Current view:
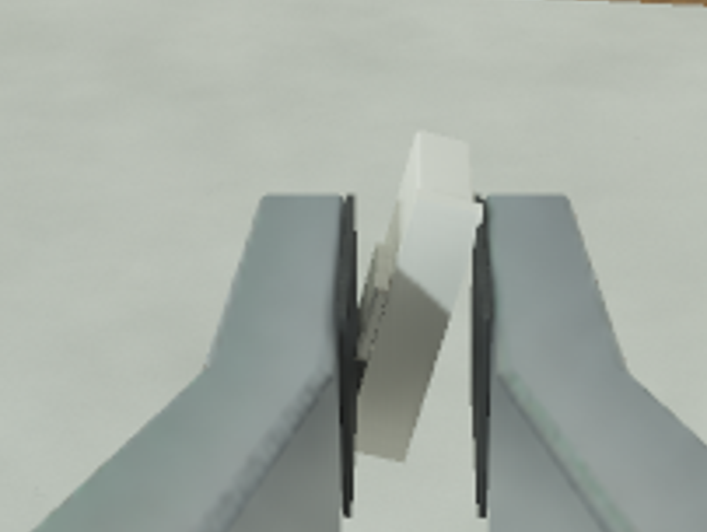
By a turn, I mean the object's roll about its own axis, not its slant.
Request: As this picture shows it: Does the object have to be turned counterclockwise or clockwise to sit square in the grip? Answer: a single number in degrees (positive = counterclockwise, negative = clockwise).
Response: 15
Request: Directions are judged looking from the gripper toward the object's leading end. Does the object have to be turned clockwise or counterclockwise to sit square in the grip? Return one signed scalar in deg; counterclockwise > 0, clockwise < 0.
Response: 15
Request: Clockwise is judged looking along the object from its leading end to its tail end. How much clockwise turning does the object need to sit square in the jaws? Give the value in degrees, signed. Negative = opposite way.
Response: 15
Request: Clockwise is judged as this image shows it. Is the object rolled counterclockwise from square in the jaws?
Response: no
